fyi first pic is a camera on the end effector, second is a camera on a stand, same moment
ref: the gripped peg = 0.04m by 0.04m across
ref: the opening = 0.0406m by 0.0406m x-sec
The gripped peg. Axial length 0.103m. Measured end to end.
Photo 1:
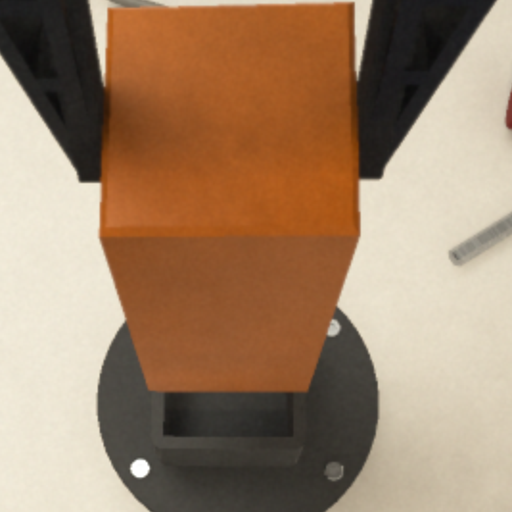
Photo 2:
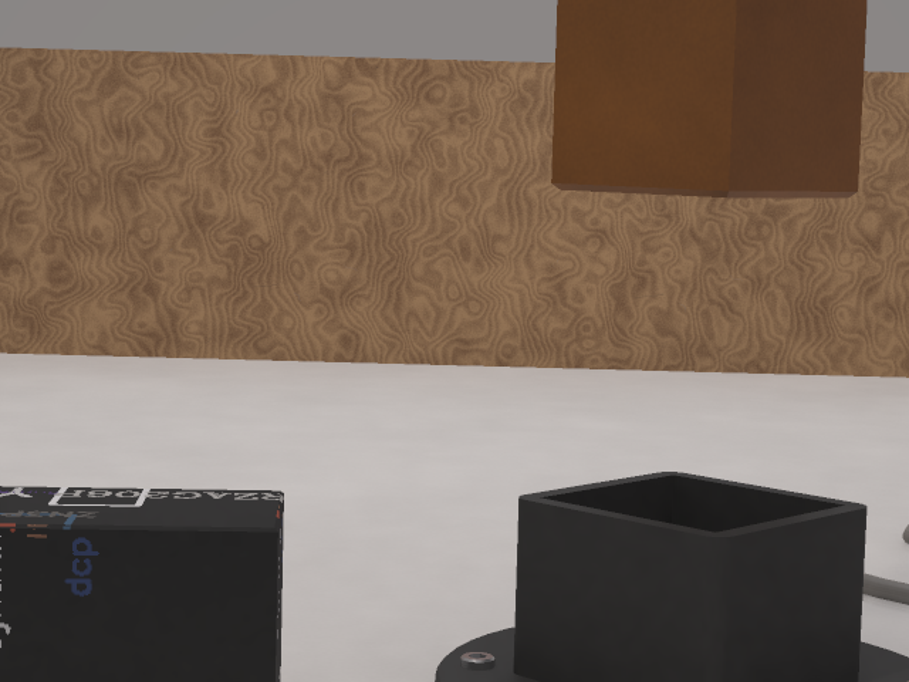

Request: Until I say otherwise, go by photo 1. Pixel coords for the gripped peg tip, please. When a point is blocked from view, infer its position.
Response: (228, 317)
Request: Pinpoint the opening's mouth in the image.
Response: (228, 373)
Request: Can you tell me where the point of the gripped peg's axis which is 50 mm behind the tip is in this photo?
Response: (228, 243)
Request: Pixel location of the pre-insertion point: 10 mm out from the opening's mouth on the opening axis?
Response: (228, 365)
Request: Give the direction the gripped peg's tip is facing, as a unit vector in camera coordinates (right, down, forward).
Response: [0.07, 0.23, 0.97]
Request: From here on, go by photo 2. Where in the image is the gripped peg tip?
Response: (704, 193)
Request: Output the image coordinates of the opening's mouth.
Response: (692, 501)
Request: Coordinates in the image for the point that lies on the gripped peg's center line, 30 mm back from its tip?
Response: (711, 29)
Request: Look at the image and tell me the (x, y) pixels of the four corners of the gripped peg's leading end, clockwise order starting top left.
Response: (560, 189), (685, 190), (848, 197), (726, 197)
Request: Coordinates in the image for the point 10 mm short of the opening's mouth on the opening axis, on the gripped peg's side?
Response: (695, 448)
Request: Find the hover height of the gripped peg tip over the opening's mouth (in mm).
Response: 57.4 mm
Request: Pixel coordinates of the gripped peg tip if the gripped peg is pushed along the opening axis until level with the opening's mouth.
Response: (692, 501)
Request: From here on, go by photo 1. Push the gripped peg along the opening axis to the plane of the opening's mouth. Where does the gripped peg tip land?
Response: (227, 373)
